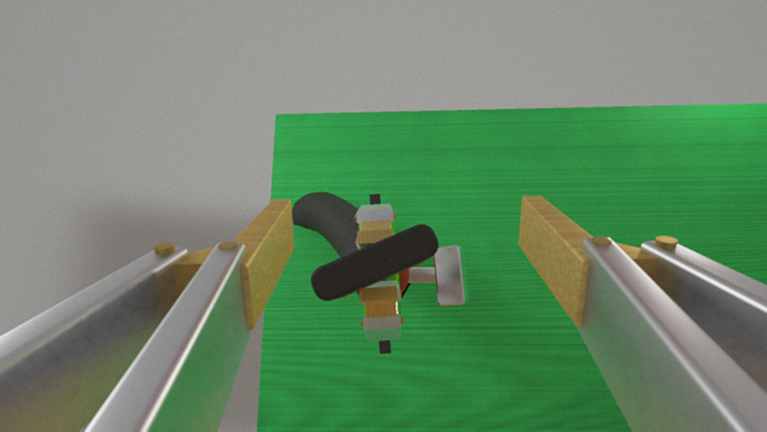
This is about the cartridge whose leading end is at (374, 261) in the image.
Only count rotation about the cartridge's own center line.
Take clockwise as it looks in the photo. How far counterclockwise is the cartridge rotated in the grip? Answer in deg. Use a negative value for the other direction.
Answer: 19.4

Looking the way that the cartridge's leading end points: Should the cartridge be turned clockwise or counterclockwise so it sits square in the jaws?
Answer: Counterclockwise

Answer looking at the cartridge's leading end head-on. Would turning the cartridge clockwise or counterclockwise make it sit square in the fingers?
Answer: Clockwise
